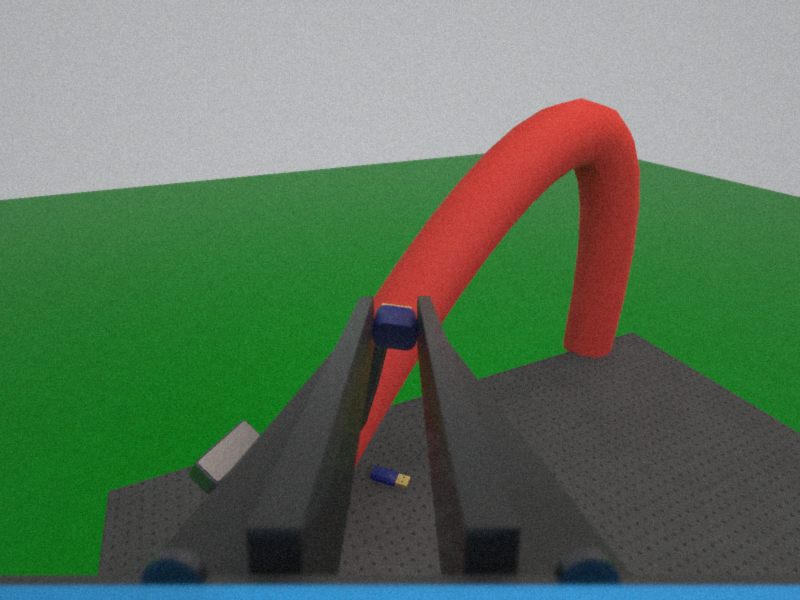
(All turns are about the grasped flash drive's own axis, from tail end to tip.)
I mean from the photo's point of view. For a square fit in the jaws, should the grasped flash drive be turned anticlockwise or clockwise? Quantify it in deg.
anticlockwise, 8°
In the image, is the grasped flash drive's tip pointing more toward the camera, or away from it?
away
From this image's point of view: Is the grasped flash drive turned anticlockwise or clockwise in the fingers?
clockwise
